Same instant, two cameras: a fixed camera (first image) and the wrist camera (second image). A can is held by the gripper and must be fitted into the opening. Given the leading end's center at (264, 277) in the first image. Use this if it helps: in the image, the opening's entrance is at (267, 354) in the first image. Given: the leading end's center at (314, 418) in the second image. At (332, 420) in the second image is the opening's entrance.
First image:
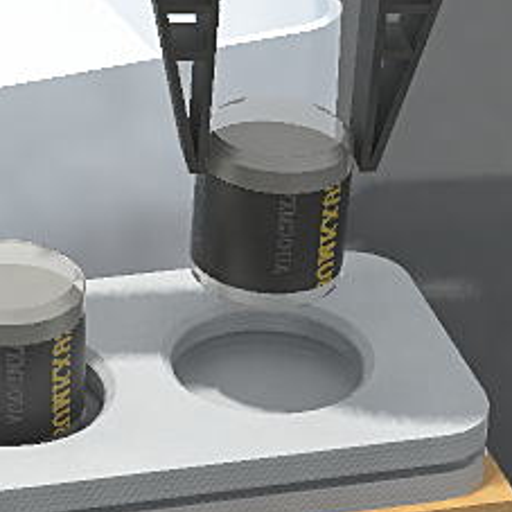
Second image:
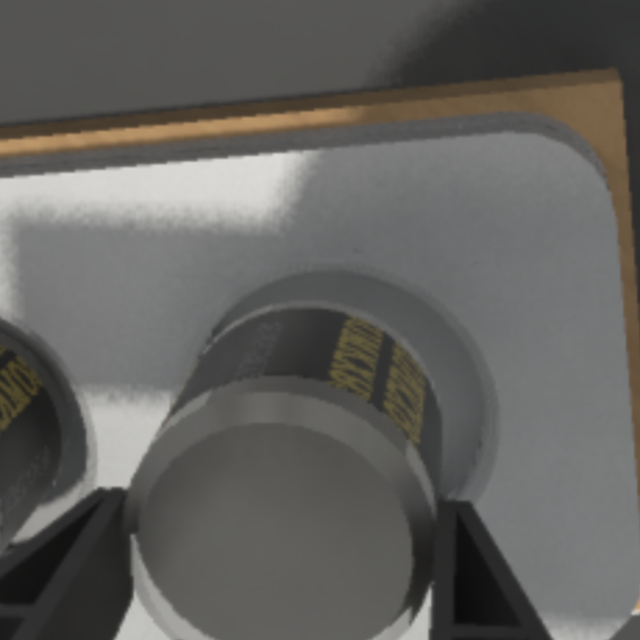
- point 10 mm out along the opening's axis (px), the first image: (269, 308)
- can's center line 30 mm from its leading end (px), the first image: (276, 135)
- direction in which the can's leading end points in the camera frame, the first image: [-0.04, 0.91, 0.42]
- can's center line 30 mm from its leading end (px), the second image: (277, 542)
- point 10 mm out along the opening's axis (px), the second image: (320, 453)
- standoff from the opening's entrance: 13 mm
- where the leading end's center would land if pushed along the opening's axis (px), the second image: (331, 375)
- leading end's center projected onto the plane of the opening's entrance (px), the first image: (261, 337)
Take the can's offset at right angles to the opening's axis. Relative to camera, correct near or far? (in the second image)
Far
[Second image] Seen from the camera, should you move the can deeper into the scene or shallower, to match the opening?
Deeper
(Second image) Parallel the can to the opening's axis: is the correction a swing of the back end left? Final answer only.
yes
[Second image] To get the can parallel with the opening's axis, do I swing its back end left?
yes
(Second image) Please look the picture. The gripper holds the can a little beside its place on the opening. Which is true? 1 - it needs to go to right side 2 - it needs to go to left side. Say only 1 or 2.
1
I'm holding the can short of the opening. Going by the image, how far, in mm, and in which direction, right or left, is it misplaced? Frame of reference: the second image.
2 mm, left
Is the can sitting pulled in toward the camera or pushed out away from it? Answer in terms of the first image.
Pushed out away from the camera, 6 mm.
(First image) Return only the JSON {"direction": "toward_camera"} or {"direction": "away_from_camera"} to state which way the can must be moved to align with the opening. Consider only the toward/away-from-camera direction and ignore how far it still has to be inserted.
{"direction": "toward_camera"}
